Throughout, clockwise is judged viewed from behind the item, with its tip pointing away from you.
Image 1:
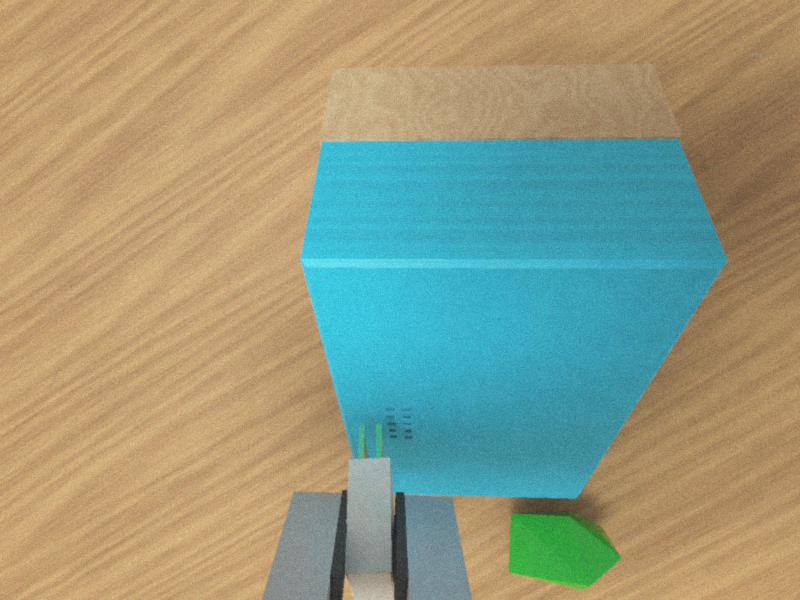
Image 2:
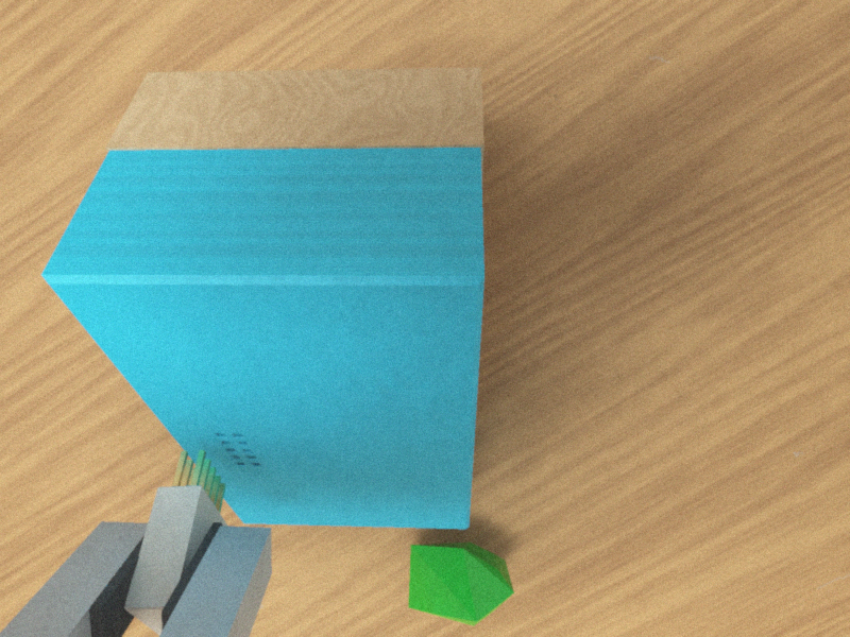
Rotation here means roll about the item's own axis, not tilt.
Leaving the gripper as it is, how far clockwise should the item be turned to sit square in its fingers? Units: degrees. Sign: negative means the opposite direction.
5
